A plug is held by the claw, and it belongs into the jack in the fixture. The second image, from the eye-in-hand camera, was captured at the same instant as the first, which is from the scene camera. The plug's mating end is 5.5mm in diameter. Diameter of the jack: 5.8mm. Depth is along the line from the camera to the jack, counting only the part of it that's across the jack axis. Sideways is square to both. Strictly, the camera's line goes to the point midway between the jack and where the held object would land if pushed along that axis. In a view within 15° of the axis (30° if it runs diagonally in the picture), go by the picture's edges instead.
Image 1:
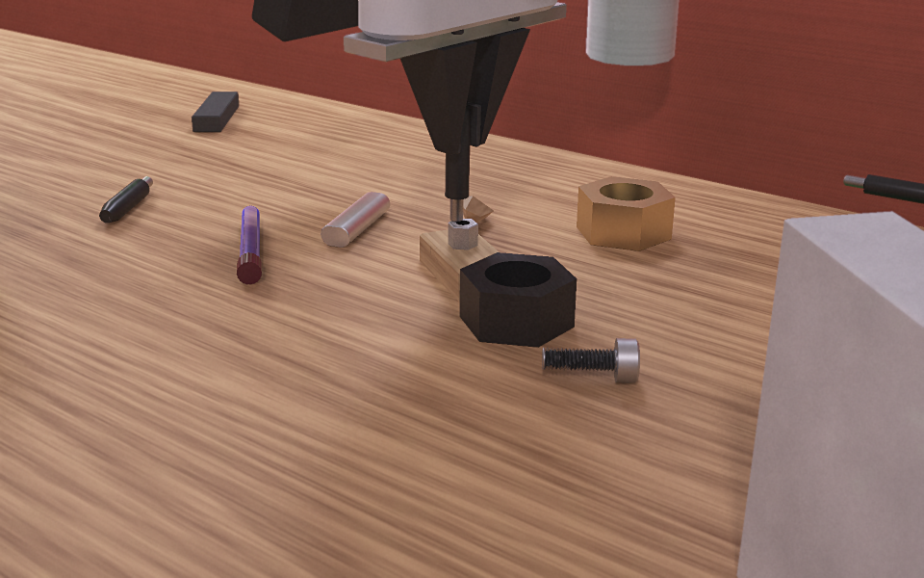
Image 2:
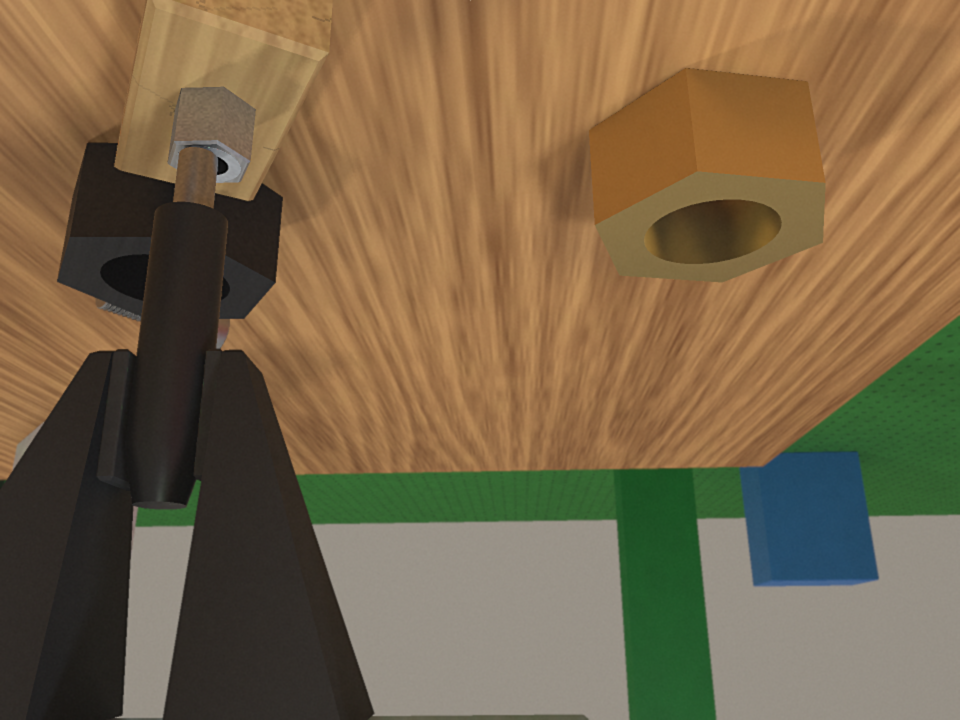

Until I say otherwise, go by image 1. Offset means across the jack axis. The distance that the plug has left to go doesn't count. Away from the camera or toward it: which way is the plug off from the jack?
away
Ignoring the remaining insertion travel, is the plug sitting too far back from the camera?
Yes.
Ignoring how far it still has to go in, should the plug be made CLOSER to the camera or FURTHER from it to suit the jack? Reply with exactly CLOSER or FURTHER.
CLOSER
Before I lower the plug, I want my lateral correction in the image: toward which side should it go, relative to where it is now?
The right.
